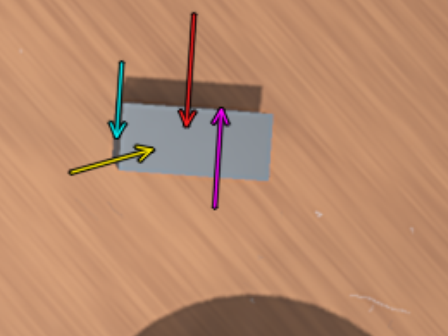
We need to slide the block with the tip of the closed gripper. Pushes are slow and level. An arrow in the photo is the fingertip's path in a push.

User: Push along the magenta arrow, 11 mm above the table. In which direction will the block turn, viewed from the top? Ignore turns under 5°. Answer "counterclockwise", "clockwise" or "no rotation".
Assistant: counterclockwise
